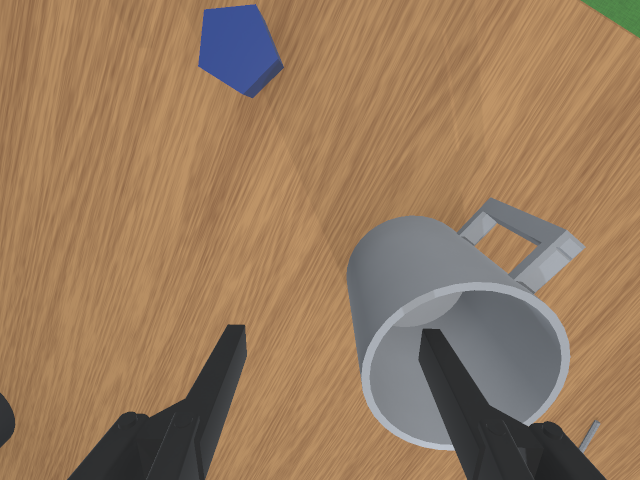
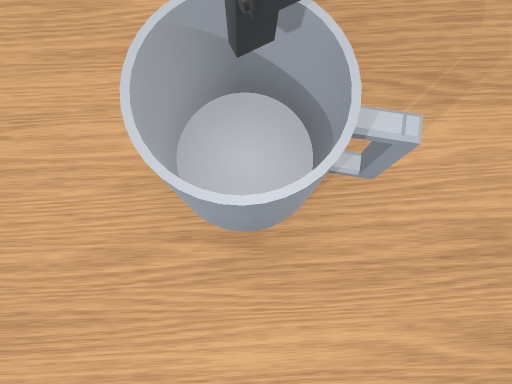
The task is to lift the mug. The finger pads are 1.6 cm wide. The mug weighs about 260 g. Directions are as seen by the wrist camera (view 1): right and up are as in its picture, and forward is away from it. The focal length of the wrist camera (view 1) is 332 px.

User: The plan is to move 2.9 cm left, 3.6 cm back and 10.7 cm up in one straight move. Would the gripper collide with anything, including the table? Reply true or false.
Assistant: true
